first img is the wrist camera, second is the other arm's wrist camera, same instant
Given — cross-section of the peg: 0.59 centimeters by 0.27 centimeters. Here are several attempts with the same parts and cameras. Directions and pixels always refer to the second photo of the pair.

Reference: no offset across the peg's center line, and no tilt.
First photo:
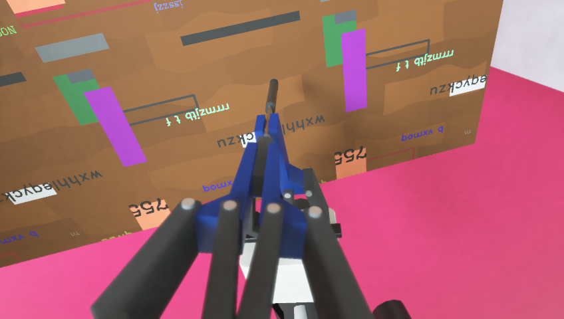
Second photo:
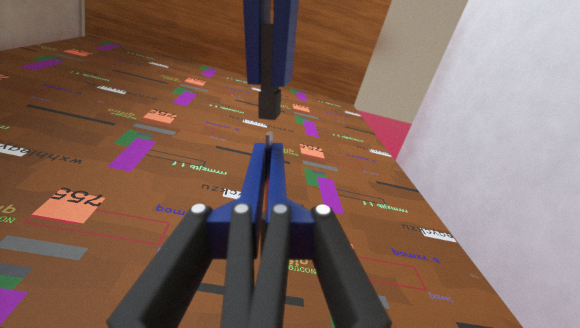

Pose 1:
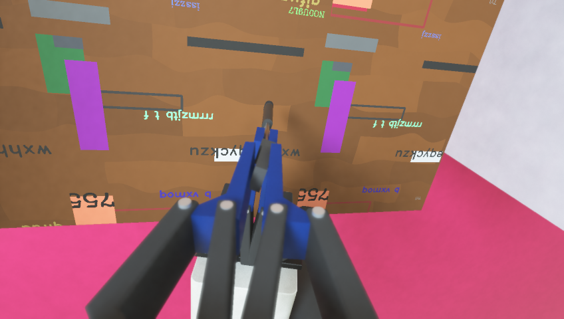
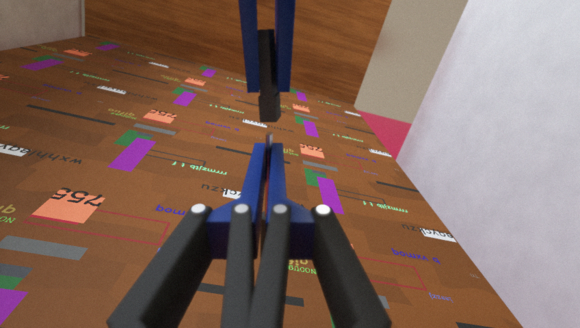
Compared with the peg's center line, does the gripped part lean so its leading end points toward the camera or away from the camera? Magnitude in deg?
Toward, 1 degree
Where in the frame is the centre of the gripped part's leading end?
(270, 119)
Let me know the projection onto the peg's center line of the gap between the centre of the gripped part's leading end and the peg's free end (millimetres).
6.3 mm

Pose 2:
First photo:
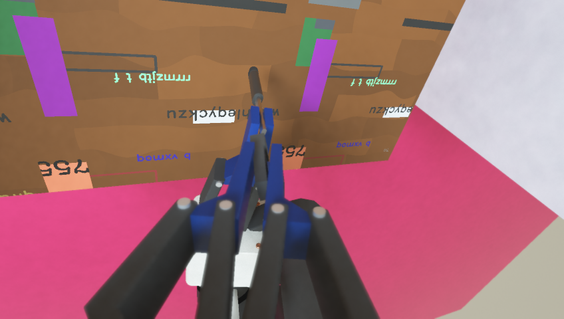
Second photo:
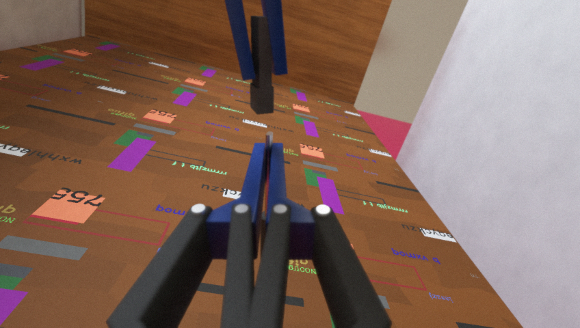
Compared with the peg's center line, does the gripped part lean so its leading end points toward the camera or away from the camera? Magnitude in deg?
Away, 2 degrees
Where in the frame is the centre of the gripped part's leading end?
(261, 110)
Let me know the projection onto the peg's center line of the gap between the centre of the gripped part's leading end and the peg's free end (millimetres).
11.2 mm

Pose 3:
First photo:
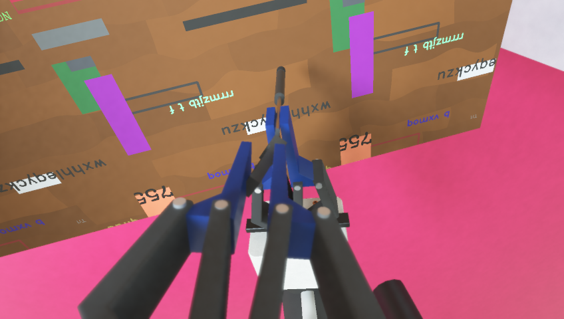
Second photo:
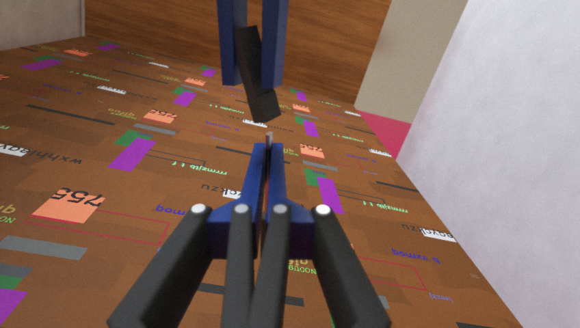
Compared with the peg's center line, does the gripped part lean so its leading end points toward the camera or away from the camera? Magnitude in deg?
Toward, 4 degrees
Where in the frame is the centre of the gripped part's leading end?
(267, 119)
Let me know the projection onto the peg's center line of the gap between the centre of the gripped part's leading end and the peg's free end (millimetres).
8.0 mm
